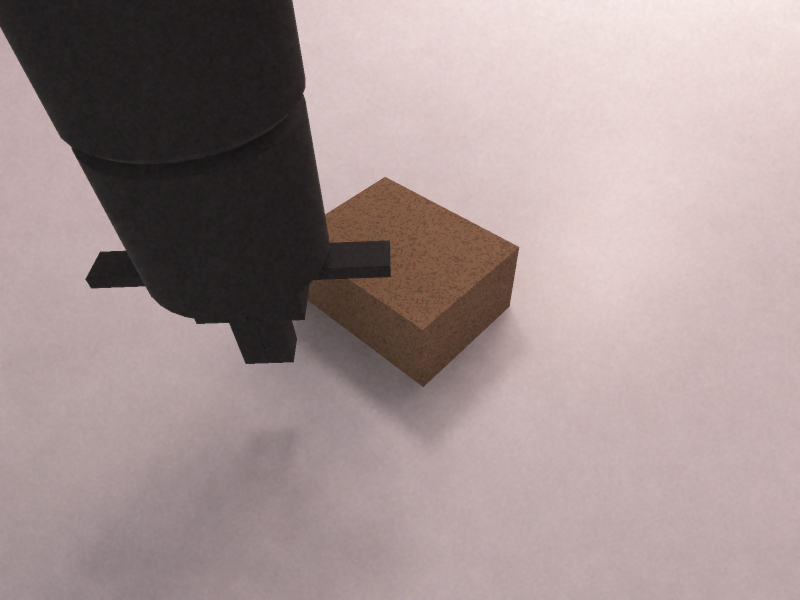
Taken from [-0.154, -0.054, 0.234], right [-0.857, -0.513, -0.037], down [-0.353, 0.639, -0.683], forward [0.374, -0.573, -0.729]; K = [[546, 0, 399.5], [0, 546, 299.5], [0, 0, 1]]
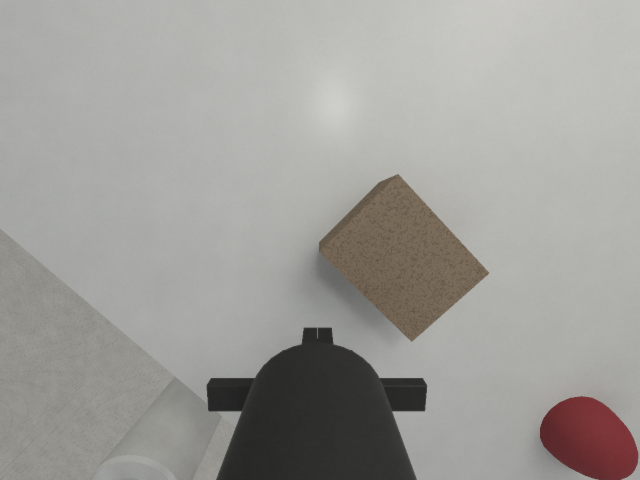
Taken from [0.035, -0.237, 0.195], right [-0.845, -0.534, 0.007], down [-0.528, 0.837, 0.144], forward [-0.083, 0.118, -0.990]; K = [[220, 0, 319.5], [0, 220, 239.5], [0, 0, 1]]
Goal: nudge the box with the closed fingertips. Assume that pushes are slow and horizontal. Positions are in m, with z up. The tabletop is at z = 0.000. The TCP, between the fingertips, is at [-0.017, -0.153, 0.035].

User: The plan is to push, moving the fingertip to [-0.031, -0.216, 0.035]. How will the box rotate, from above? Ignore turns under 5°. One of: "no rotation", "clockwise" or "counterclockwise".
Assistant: no rotation

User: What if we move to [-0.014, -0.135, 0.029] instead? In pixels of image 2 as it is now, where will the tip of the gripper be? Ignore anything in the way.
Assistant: [303, 346]

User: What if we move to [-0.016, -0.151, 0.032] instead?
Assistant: [315, 334]

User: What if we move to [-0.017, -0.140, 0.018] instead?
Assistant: [309, 335]
